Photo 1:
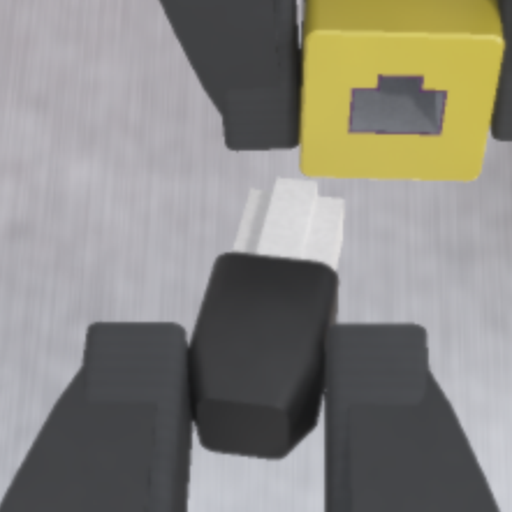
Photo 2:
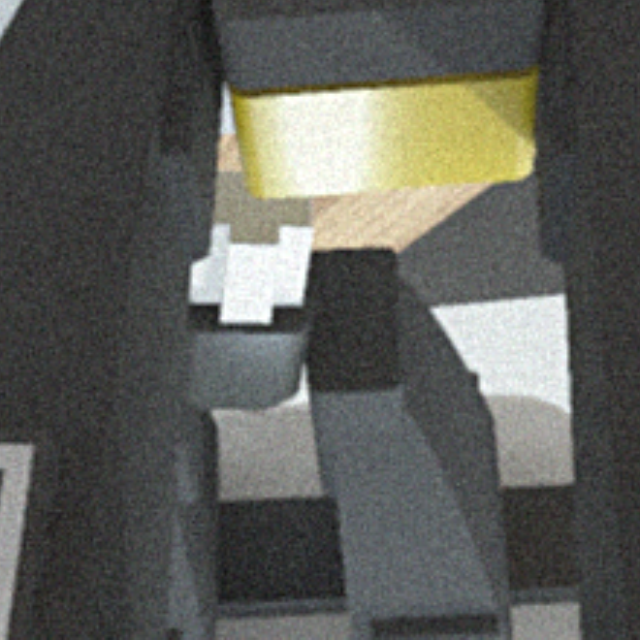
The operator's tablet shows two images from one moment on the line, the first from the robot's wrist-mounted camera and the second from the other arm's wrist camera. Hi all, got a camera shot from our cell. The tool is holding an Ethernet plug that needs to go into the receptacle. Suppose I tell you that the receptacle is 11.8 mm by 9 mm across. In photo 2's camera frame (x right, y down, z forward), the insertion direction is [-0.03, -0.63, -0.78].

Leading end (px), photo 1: x=297, y=213
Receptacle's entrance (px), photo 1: x=397, y=111
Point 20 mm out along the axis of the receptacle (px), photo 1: x=403, y=216
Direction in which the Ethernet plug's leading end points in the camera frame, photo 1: [0.17, -0.72, 0.67]
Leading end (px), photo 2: x=255, y=197
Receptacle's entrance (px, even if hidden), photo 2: x=380, y=74
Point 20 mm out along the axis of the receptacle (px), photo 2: x=385, y=186
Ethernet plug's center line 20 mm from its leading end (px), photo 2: x=242, y=302
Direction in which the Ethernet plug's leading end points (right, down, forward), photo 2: [0.12, -0.68, -0.72]
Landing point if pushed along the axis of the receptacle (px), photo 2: x=236, y=85
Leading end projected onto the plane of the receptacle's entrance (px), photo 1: x=298, y=108

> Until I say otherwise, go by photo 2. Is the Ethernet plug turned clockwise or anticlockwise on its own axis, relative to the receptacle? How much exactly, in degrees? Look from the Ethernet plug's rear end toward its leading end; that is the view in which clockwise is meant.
Anticlockwise, 2°

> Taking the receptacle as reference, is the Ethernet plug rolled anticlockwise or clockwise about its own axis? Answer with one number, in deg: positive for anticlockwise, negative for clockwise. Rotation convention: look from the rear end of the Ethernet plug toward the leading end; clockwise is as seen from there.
2

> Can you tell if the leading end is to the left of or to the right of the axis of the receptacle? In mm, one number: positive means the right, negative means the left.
-13.1

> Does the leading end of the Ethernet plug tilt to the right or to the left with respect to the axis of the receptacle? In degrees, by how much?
Right, 9°

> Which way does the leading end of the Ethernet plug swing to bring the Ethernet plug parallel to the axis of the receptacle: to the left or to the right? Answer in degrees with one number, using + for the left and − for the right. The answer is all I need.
9

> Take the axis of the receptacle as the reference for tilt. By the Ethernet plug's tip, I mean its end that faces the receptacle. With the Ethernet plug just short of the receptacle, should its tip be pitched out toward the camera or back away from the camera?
Out toward the camera

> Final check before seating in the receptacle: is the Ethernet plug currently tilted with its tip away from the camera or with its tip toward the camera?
It is tilted with its tip 3° away from the camera.
